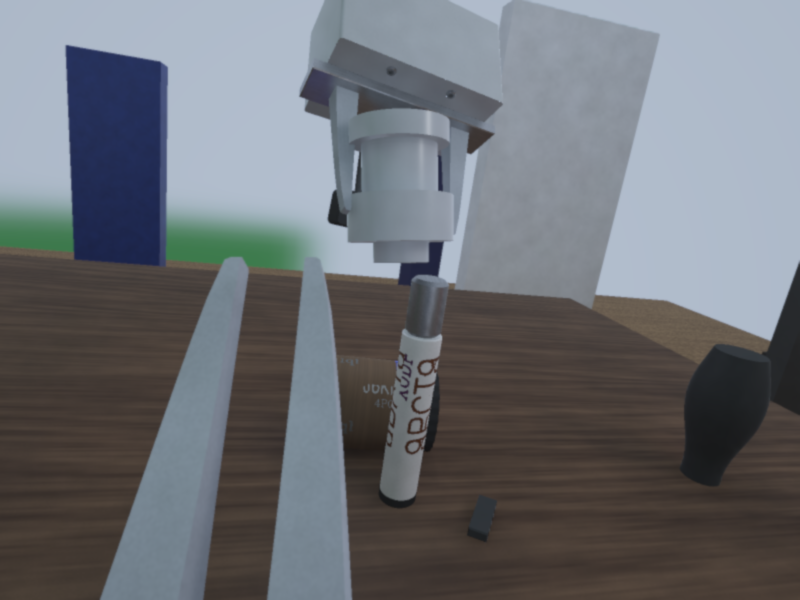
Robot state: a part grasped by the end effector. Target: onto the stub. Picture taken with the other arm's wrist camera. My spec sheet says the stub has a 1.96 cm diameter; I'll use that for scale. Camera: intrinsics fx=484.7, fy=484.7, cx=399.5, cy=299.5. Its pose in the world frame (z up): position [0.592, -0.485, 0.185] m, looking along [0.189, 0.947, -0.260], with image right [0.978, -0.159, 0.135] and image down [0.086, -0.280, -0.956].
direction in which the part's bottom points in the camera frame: [0.02, 1.00, 0.09]
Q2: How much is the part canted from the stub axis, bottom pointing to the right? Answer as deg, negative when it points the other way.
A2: +9
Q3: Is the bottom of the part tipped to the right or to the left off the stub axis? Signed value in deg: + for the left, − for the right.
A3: -9
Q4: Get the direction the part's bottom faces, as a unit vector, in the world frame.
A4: [0.12, -0.19, -0.97]
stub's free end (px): [430, 278]
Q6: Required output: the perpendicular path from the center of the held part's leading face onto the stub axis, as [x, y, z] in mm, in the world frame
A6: [17.7, 4.5, 0.0]
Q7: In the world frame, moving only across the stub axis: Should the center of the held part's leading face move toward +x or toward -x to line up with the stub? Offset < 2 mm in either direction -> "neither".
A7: +x
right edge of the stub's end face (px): [445, 280]
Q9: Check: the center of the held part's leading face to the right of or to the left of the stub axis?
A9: left
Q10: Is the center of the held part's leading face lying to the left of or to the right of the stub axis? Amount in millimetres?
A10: left, 16.3 mm
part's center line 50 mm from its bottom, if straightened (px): [415, 159]
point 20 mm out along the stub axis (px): [436, 240]
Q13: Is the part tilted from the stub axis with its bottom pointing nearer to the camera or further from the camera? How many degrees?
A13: nearer, 9°
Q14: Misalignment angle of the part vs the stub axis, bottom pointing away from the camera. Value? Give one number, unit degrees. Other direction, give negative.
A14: -9
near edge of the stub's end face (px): [430, 281]
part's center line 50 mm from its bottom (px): [399, 160]
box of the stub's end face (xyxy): [416, 274, 445, 282]
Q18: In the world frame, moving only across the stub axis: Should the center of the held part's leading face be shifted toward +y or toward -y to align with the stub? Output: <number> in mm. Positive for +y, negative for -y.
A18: +4.5
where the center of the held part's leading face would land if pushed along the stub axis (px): [398, 277]
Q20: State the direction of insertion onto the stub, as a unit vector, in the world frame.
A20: [0.00, 0.00, -1.00]
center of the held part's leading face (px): [400, 262]
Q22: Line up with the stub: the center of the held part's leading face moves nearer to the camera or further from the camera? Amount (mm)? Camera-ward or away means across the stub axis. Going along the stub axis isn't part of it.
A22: Hard to tell from this view: probably between 0.0 mm and 10.0 mm further. I'd look again from closer, or from another side.
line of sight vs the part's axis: 89°
